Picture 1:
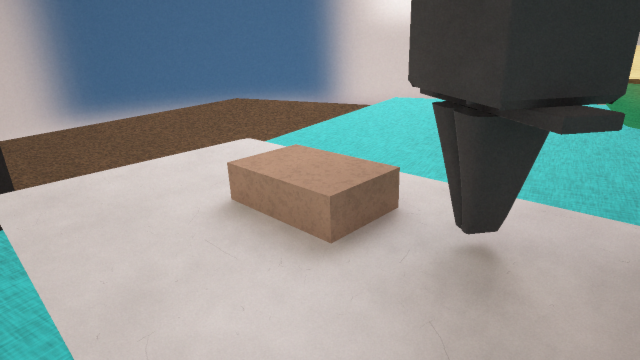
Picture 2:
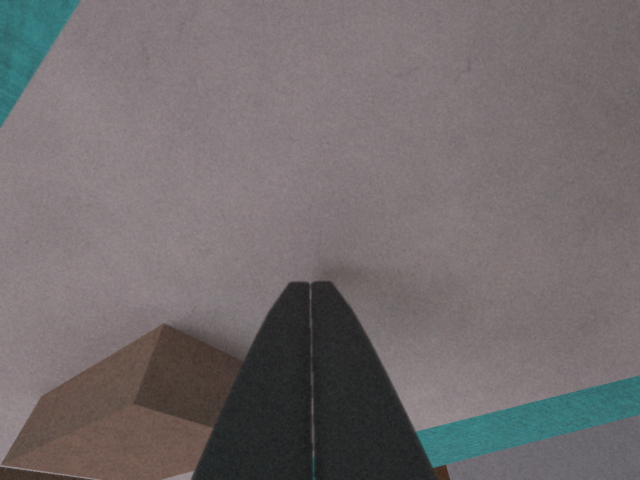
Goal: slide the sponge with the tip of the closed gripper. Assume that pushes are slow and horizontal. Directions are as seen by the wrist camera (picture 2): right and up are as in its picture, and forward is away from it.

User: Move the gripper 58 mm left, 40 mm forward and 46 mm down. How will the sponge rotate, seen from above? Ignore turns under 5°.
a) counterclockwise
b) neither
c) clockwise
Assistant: b
